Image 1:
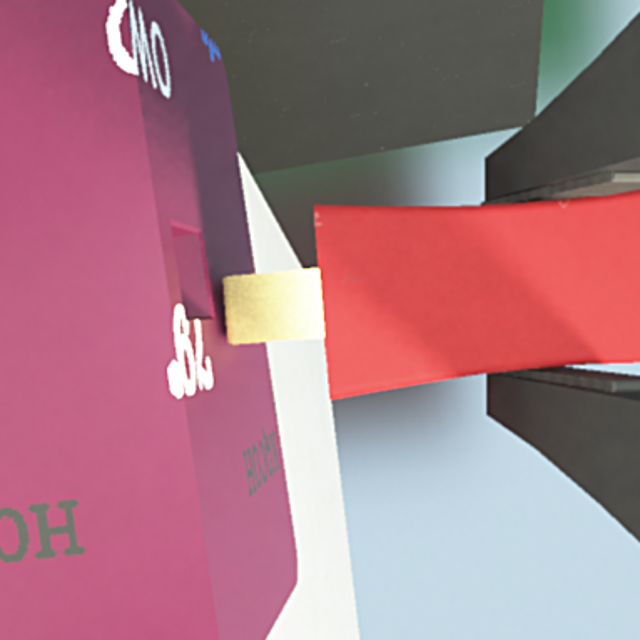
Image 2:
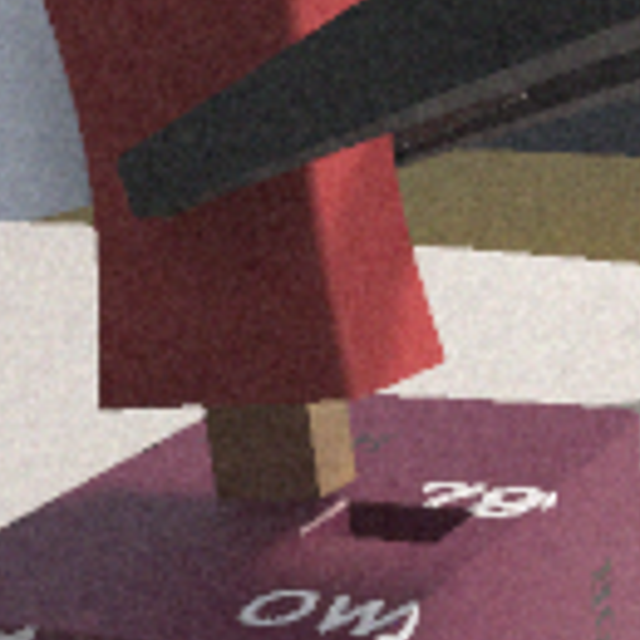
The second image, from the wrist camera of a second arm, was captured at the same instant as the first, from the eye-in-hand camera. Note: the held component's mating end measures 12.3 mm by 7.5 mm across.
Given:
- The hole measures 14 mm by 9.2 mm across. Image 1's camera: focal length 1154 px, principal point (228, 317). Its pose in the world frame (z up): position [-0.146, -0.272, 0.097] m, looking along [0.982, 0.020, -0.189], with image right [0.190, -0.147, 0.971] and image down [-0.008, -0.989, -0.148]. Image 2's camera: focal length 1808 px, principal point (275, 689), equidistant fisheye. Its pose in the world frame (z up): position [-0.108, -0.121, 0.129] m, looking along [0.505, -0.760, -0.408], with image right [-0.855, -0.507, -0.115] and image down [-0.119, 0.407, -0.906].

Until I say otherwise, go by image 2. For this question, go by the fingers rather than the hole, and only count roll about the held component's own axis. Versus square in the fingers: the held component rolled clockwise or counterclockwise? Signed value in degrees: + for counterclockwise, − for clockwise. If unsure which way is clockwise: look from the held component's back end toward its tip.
0

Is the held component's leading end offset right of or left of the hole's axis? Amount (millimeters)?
9.7 mm left

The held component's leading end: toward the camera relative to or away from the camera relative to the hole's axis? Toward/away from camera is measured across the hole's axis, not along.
away

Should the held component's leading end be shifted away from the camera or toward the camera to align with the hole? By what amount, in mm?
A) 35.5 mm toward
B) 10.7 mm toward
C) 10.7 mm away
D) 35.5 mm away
B

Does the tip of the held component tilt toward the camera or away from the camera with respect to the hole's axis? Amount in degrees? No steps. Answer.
5 degrees toward

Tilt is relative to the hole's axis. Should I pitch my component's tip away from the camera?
Yes.

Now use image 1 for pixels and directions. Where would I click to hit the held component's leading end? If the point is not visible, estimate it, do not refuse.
(231, 310)

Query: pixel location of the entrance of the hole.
(193, 272)

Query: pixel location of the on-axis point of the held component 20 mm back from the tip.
(405, 296)

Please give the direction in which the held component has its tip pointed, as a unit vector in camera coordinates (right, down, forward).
[-0.99, 0.08, 0.12]

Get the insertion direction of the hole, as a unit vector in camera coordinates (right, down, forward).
[-0.97, 0.15, 0.19]

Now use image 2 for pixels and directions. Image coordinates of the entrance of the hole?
(388, 520)

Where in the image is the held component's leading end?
(286, 489)

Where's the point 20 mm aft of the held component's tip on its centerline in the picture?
(259, 296)

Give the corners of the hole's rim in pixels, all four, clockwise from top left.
(301, 531), (347, 500), (473, 510), (432, 543)

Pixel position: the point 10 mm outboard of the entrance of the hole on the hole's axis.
(378, 421)

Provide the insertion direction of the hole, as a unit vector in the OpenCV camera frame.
[0.11, 0.91, 0.41]

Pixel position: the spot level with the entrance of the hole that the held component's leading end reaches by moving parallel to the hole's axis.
(287, 497)

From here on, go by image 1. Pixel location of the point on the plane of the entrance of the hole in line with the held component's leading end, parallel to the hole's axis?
(225, 311)
